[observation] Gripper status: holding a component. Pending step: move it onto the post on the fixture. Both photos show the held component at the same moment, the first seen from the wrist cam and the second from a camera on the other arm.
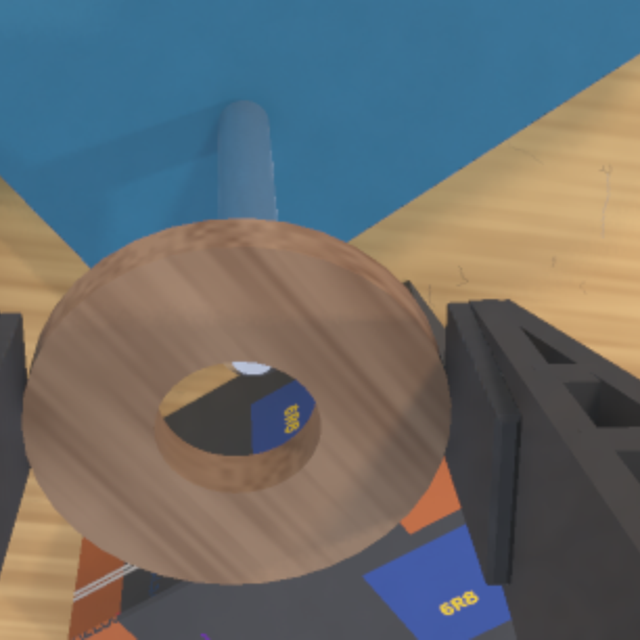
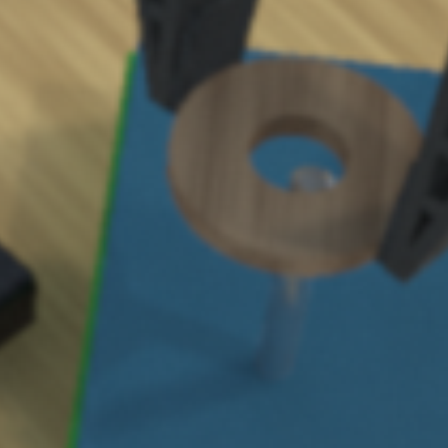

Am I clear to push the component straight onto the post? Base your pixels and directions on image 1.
Yes. It's lined up and straight, so push it straight on.
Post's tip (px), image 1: (253, 356)
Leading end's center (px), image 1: (237, 394)
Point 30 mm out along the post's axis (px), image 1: (264, 616)
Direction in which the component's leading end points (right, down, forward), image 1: [-0.04, -0.44, 0.90]
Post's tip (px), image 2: (313, 178)
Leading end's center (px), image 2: (294, 174)
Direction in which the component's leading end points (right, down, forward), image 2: [-0.03, 0.54, 0.84]
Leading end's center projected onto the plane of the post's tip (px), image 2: (292, 183)
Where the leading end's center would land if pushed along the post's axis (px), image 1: (236, 380)
